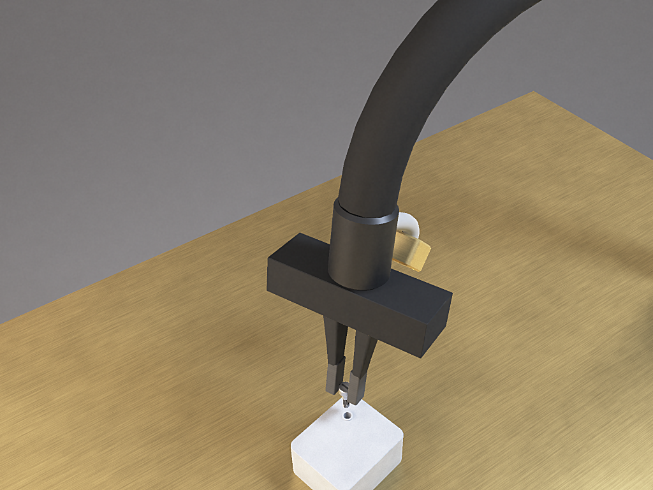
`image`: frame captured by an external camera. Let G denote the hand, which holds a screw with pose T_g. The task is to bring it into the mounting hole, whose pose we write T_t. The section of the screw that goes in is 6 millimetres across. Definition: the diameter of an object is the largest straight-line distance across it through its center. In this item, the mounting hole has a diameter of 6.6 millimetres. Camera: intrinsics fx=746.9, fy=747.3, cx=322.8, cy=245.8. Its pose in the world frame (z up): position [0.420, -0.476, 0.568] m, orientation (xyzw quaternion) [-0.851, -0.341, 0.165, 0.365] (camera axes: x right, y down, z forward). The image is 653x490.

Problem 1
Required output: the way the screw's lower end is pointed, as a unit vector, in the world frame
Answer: [0.00, 0.00, -1.00]

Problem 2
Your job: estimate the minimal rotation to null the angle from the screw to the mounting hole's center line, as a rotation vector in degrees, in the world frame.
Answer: [0, 0, 0]
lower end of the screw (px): (345, 405)
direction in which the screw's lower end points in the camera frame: [0.04, 0.73, 0.68]

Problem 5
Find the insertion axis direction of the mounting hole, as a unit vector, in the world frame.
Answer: [0.00, 0.00, -1.00]

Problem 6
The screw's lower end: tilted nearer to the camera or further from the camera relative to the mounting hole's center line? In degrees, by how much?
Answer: 0°
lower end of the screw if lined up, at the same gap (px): (347, 409)
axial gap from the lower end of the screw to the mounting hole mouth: 0.81 cm
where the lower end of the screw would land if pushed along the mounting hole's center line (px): (346, 411)

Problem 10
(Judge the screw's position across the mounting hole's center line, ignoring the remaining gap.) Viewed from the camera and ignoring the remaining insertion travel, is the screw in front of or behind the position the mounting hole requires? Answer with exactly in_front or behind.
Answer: behind

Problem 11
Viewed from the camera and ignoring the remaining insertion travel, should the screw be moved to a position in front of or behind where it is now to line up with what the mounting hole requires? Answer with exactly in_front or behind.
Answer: in_front
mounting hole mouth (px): (347, 415)
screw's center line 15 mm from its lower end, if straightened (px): (345, 394)

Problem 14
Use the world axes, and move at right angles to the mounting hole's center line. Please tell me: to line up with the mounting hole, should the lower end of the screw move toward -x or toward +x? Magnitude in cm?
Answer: 0.38 cm +x
